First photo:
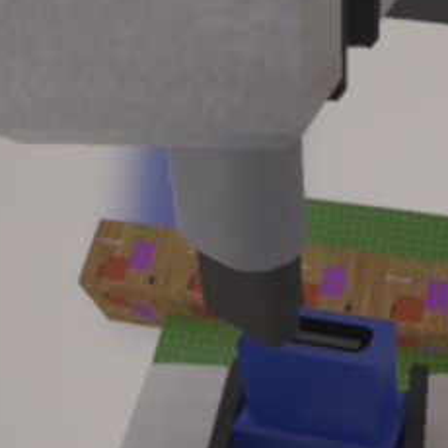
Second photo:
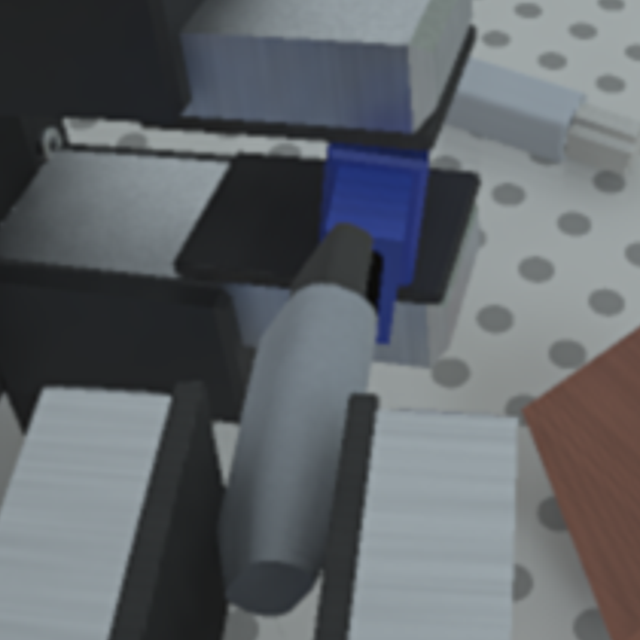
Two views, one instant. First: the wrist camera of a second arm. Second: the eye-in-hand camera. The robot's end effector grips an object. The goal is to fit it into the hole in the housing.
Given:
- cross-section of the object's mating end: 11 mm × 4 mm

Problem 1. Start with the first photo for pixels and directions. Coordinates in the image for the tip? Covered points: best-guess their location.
[251, 319]
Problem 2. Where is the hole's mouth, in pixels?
[316, 332]
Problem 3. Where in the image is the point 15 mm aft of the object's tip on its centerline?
[235, 179]
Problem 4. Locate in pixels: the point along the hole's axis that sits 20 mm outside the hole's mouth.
[303, 144]
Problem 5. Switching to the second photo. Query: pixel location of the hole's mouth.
[358, 290]
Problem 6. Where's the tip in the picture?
[331, 261]
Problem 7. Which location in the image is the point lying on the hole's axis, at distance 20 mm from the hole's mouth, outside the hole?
[333, 448]
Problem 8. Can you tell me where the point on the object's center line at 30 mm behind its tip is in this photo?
[280, 527]
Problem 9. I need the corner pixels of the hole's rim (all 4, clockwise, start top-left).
[340, 244], [386, 250], [376, 333], [333, 327]
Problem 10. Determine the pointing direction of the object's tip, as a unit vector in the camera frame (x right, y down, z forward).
[0.05, -0.72, 0.69]
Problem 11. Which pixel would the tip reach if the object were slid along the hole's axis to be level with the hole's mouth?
[335, 244]
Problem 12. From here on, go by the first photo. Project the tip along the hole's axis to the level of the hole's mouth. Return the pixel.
[254, 339]
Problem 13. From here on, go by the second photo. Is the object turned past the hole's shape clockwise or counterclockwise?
clockwise
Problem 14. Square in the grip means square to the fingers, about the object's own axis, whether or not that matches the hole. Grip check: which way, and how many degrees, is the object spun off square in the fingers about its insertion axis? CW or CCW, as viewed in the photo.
CW 30.0°
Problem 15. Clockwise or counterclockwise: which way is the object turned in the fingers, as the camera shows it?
clockwise
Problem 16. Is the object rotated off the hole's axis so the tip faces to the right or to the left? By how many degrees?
Right, 0.3 deg
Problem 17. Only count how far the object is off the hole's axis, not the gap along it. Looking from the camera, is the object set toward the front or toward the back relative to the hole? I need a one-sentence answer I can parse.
It is set toward the front.
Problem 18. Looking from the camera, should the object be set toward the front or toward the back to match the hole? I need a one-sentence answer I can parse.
It should be set toward the back.
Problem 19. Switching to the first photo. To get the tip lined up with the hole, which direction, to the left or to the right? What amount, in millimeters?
Right, 6 mm
